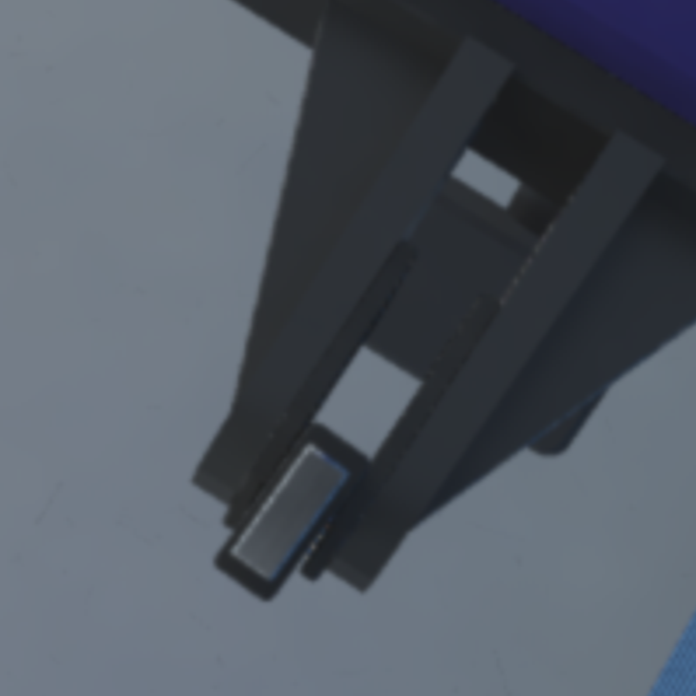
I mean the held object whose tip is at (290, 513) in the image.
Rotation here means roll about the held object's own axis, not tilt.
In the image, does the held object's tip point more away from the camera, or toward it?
toward

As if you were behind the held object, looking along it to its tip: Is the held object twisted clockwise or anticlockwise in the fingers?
anticlockwise

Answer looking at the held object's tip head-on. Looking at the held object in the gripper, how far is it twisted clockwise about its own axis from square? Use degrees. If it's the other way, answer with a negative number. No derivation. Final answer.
3

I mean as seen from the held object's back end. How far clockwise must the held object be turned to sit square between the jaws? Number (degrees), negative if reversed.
3
